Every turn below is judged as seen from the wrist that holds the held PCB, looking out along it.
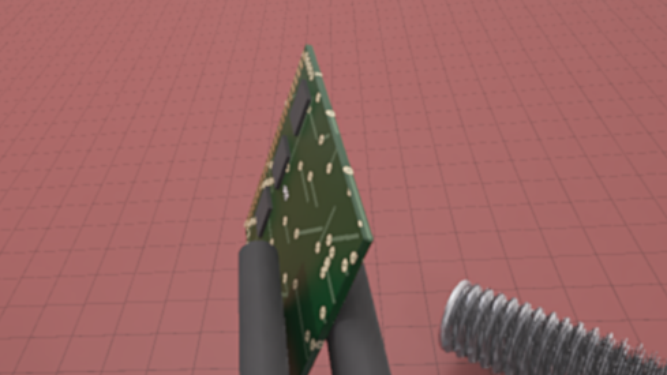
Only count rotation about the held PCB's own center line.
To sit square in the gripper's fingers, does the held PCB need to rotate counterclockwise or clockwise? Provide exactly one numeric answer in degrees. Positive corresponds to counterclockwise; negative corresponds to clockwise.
18.1
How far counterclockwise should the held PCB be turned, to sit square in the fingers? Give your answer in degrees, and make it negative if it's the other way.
18.1
